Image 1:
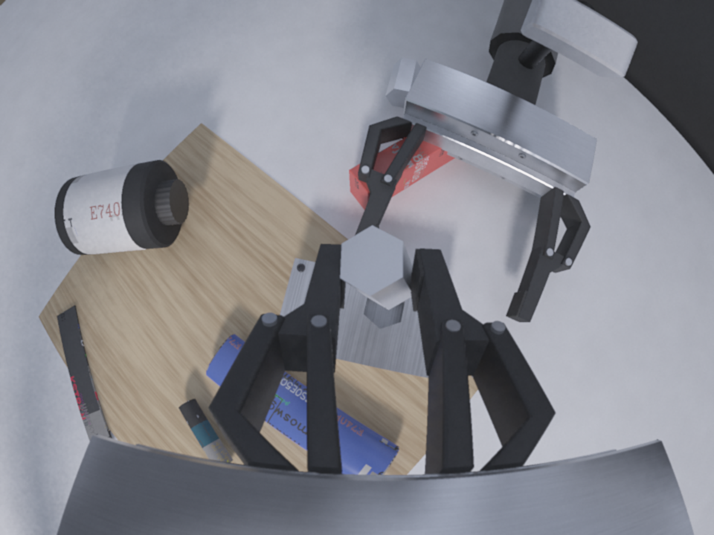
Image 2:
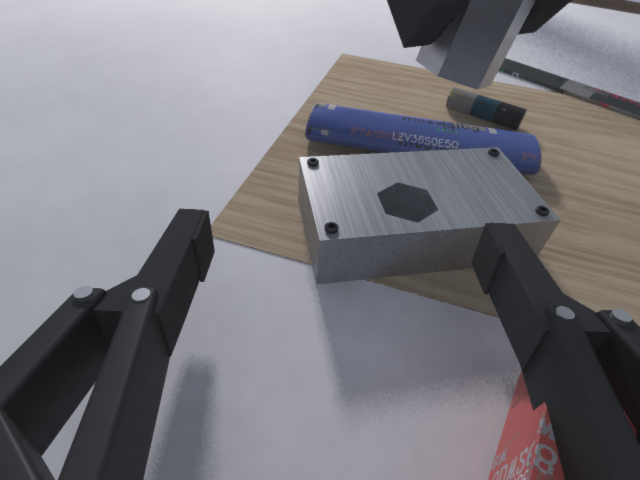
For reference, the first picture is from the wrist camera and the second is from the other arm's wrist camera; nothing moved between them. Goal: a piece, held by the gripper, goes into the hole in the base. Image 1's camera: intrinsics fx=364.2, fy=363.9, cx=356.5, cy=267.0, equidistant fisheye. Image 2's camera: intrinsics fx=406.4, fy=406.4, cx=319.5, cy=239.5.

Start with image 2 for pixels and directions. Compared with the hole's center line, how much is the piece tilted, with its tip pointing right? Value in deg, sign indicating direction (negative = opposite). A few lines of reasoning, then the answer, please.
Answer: Tip at (453, 73)
20 mm back along its center line: (485, 4)
If it were straight, that would be at (473, 3)
The difference has a component of 11.6 px right
At about 3.6 px/mm, that's 11.6 / 3.6 = 3.2 mm
Its tail end leans asin(3.2 / 20) = 9° that way, so its tip points left
Answer: -9
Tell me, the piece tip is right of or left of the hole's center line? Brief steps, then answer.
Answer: Tip at (453, 73), hole at (407, 201)
Gap along the axis ≈ 55.5 mm
Pushed straight in, it lands at (414, 205)
Its miss has a component of 7.9 px right
Scale that way ≈ 2.44 px/mm
Offset = 7.9 / 2.44 = 3.2 mm
Answer: Right
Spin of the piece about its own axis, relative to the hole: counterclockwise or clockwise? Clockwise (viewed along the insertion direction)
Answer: Counterclockwise
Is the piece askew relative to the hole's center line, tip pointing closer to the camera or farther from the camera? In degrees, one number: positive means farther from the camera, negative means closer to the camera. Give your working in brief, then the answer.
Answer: If it were straight, the piece would be seen about 69° from end-on
It's seen about 79° from end-on
Its tail end leans 79 - 69 = 10° farther from the camera, so its tip points closer to the camera
Answer: -10
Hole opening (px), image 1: (384, 307)
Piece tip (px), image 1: (389, 282)
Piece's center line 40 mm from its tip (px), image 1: (371, 259)
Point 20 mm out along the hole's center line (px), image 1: (386, 302)
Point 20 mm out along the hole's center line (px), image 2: (418, 161)
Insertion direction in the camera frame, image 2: [-0.06, 0.70, 0.71]
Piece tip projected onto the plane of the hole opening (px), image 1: (382, 302)
